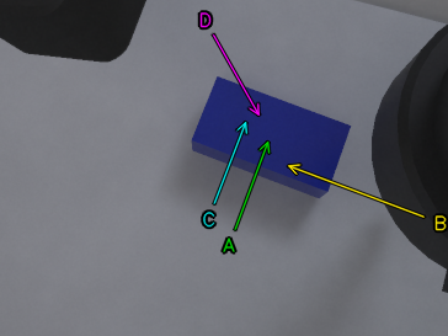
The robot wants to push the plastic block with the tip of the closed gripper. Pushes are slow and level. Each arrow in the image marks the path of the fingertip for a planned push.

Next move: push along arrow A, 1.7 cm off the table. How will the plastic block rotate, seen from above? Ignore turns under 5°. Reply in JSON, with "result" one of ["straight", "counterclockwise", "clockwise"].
{"result": "straight"}
